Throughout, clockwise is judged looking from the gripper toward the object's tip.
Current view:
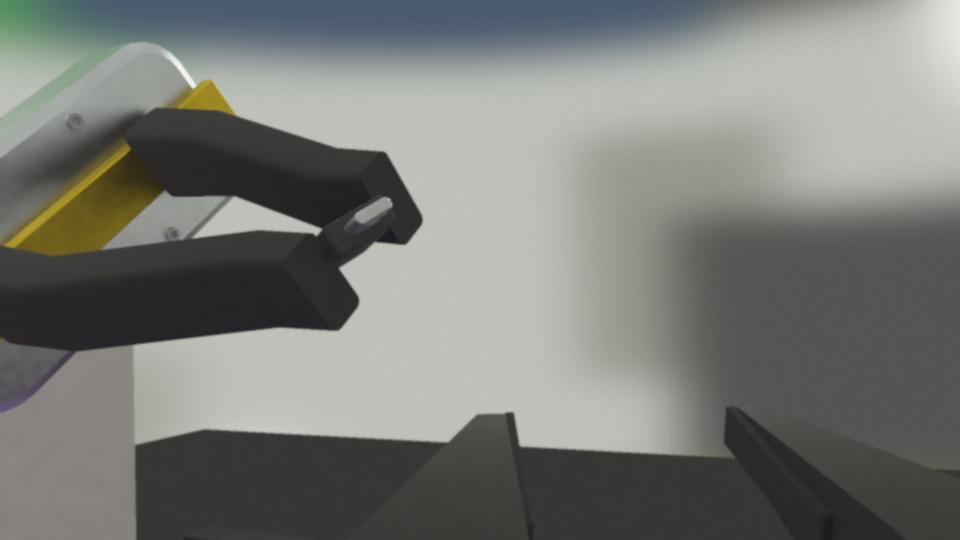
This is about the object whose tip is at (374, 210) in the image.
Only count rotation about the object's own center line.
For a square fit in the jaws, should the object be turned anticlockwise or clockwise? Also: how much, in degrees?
Clockwise, 17°

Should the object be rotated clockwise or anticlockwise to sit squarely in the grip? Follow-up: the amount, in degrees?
Clockwise, 17°

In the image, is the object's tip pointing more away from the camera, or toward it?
Toward
